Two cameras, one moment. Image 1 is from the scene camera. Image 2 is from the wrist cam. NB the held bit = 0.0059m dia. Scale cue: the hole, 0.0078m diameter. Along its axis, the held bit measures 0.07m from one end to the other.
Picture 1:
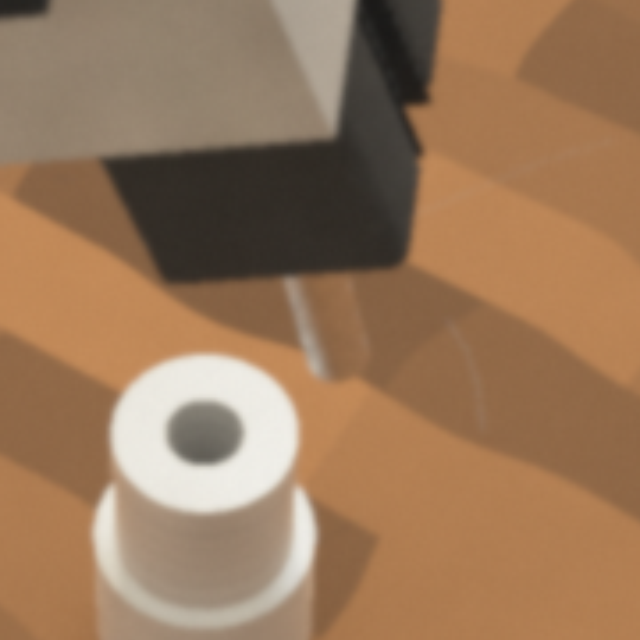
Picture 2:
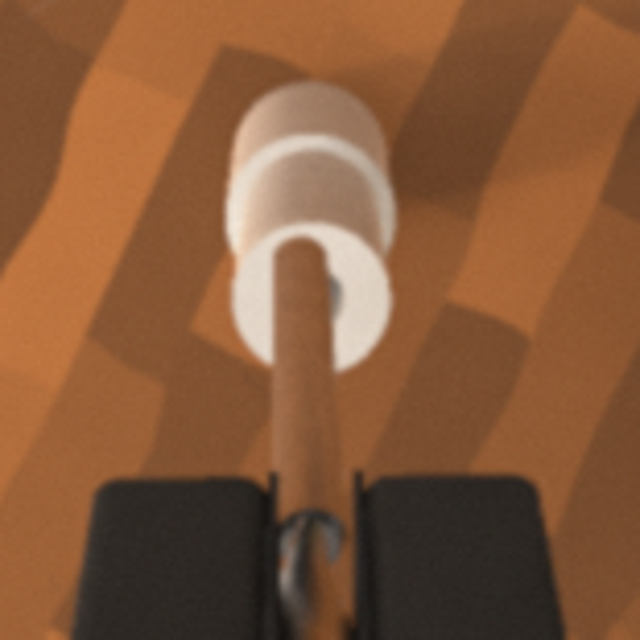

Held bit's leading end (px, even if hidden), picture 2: (300, 256)
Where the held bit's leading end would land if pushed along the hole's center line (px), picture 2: (300, 191)
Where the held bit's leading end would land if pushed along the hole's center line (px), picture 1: (336, 438)
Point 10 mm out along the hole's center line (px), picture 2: (311, 354)

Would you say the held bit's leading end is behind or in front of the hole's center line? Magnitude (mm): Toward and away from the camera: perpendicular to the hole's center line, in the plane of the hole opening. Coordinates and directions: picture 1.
0 mm
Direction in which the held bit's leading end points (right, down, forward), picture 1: [0.16, 0.59, 0.79]
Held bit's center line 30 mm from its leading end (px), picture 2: (310, 530)
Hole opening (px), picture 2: (311, 299)
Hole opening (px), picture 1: (204, 432)

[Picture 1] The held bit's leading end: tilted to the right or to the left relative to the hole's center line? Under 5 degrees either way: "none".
Right
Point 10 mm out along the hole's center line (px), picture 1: (205, 375)

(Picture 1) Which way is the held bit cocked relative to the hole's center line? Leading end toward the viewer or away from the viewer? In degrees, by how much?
Away, 1 degree
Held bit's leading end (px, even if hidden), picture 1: (339, 359)
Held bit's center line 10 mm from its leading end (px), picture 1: (323, 300)

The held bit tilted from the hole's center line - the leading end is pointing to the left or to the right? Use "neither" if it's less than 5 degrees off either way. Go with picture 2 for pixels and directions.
neither
